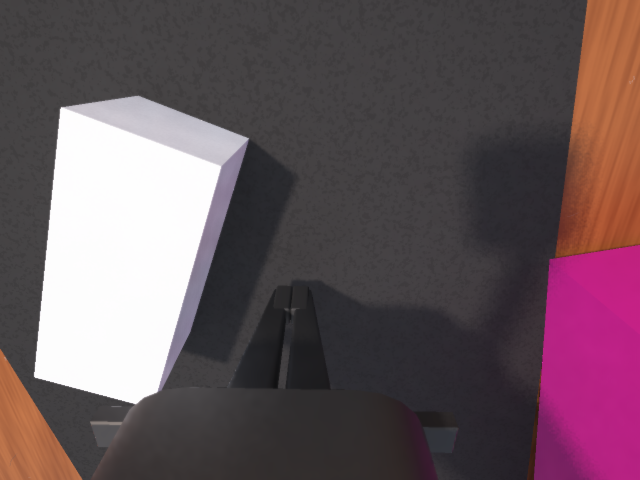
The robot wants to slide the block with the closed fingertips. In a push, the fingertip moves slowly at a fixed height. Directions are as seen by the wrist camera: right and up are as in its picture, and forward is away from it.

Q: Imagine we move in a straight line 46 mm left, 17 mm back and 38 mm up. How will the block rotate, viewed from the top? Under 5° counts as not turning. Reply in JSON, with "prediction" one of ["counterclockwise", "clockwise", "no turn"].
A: {"prediction": "counterclockwise"}
